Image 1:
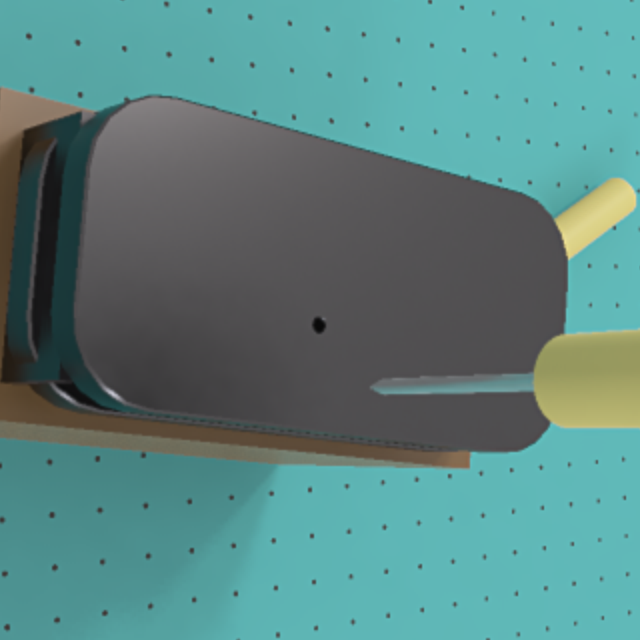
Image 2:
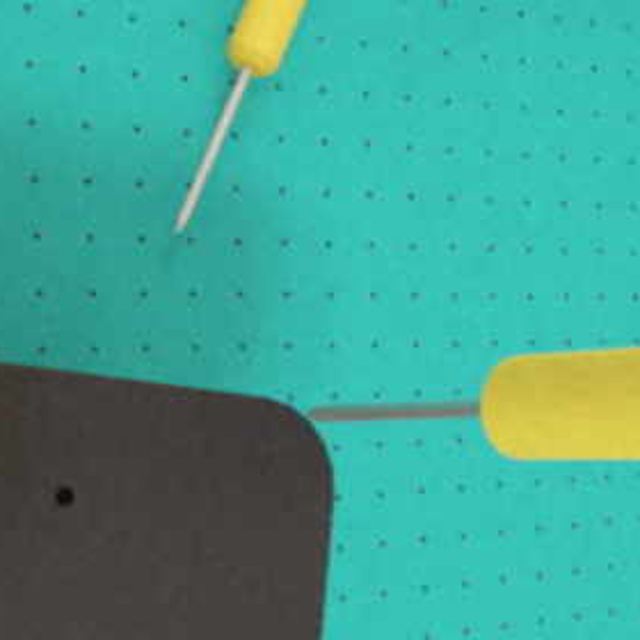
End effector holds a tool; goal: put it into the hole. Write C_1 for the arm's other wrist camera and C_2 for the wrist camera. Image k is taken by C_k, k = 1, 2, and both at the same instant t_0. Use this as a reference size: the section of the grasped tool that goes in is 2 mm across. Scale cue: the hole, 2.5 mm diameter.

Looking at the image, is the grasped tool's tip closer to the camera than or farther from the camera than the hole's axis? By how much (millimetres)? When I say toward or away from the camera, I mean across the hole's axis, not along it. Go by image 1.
Closer, 17.0 mm
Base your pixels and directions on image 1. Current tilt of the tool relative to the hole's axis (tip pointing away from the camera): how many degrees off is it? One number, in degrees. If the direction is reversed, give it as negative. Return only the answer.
4
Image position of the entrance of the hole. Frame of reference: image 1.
[319, 325]
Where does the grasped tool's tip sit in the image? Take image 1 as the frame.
[371, 387]
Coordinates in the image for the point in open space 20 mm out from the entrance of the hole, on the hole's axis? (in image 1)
[402, 317]
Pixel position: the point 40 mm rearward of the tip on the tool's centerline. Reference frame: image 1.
[577, 380]
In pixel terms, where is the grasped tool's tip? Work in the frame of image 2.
[305, 413]
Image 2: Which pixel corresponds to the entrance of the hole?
[65, 496]
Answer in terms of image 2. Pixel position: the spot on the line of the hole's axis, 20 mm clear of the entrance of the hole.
[130, 501]
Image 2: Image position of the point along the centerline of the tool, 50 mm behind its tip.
[600, 405]
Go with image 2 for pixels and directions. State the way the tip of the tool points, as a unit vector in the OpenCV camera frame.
[-0.63, 0.00, 0.78]
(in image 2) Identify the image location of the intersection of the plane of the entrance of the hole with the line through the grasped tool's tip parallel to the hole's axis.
[179, 416]
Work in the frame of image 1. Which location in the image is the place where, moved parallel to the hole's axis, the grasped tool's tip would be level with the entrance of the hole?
[230, 392]
